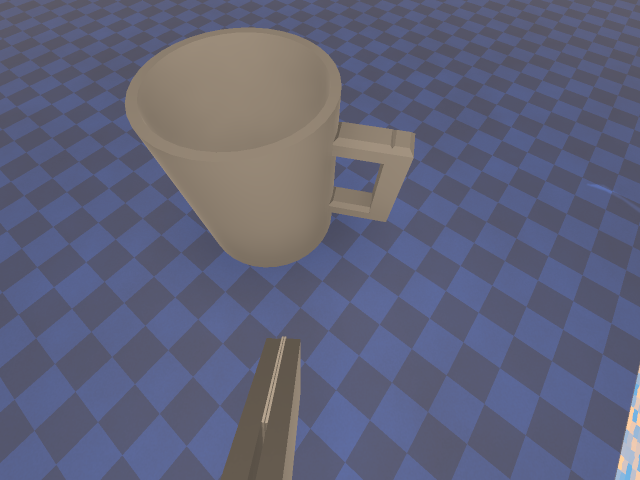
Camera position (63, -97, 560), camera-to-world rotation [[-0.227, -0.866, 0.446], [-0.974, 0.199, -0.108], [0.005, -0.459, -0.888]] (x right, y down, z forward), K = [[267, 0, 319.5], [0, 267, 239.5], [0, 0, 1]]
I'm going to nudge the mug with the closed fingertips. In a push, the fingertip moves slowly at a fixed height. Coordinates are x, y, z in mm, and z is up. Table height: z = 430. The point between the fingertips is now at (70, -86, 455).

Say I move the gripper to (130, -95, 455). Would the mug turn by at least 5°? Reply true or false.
false

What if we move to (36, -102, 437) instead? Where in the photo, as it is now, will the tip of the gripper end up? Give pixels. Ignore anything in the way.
(348, 452)

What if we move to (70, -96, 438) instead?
(313, 358)

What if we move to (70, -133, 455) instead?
(407, 331)

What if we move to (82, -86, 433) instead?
(285, 337)

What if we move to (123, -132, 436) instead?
(357, 235)

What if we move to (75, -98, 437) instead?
(315, 345)

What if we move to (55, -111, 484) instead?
(383, 395)

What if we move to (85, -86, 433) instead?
(284, 330)
